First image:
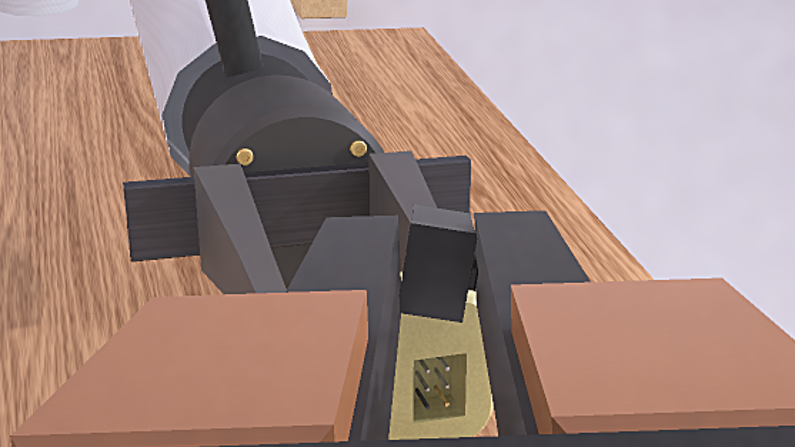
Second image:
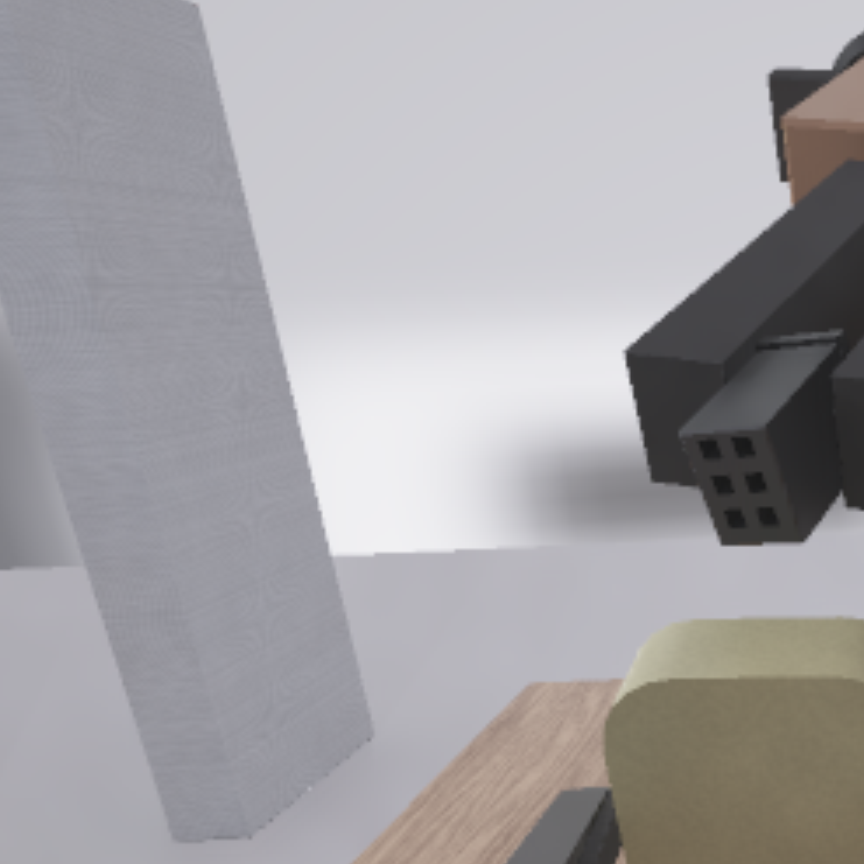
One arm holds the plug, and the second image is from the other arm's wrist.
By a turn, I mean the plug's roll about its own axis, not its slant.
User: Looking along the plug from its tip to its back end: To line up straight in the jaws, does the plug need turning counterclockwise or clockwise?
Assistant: clockwise
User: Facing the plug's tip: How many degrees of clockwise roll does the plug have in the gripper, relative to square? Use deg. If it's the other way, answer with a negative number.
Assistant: -11
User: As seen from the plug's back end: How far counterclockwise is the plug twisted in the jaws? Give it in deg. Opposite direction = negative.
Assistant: -11
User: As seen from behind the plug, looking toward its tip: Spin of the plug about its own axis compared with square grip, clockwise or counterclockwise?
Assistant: clockwise
